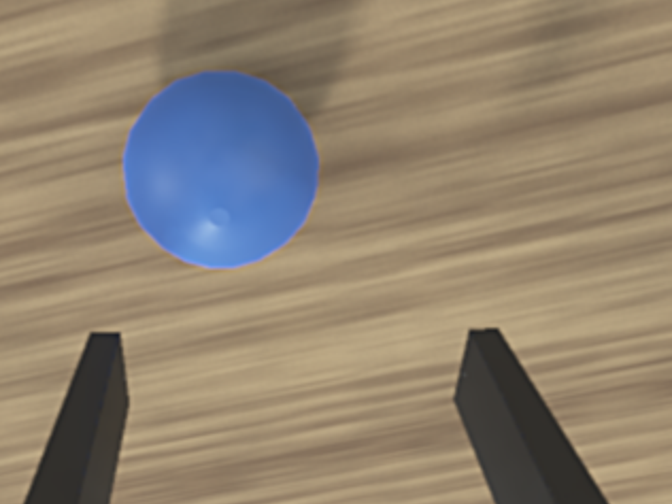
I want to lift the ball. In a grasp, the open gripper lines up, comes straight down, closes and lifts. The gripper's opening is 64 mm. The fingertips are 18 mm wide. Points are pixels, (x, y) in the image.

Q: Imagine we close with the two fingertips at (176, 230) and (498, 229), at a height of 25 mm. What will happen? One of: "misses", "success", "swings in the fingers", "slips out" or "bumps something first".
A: bumps something first
